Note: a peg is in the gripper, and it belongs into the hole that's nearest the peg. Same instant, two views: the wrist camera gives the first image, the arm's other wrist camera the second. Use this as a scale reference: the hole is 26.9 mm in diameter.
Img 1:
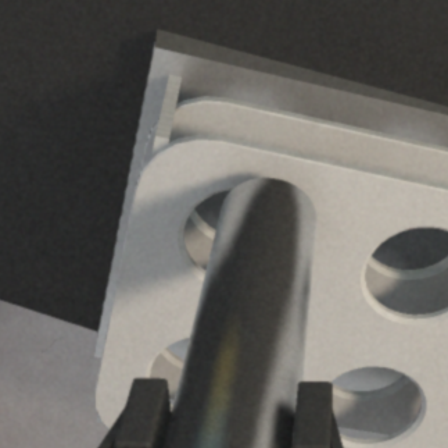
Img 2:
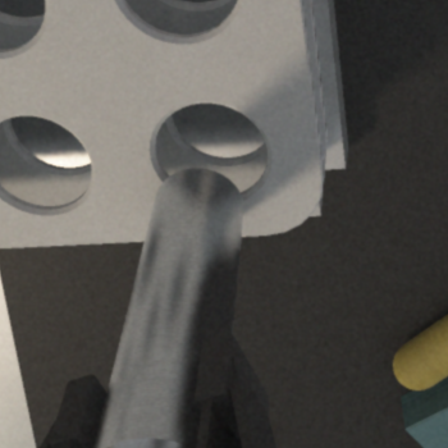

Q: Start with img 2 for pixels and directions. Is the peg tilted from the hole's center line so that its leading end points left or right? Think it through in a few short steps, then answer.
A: Leading end at (200, 201)
50 mm back along its center line: (176, 342)
If it were straight, that would be at (158, 347)
The difference has a component of 16.1 px right
At about 5.18 px/mm, that's 16.1 / 5.18 = 3.1 mm
Its back end leans asin(3.1 / 50) = 4° that way, so its leading end points left
So: left
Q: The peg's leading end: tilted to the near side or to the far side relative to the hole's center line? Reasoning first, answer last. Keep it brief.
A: If it were straight, the peg would be seen about 36° from end-on
It's seen about 33° from end-on
Its back end leans 36 - 33 = 3° to the near side, so its leading end points to the far side
So: far side
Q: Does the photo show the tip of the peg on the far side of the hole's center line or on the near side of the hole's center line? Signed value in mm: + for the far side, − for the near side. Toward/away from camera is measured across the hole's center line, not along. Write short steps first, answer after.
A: Img 2: leading end at (200, 201), hole at (210, 155)
Img 1: leading end at (269, 214), hole at (242, 241)
Let g be the gap along the axis, d the offset away from img 2's camera, and s the offset to the right in img 2
s ≈ 0.7 mm
In img 2 it looks 11.3 mm out along the axis: 0.54 g + 0.84 d = 11.3
In img 1 it looks -6.4 mm out along the axis: 0.57 g - 0.69 d - 0.45 s = -6.4
Solving: g = 3.2 mm, d = 11.4 mm
So: 11.4
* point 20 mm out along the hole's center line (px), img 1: (238, 295)
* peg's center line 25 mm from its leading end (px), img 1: (258, 282)
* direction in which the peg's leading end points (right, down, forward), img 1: [0.02, -0.52, 0.85]
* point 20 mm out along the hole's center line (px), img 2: (196, 203)
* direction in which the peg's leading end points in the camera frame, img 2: [0.02, -0.52, 0.85]
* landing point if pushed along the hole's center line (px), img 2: (202, 194)
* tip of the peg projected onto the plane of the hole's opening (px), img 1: (269, 206)
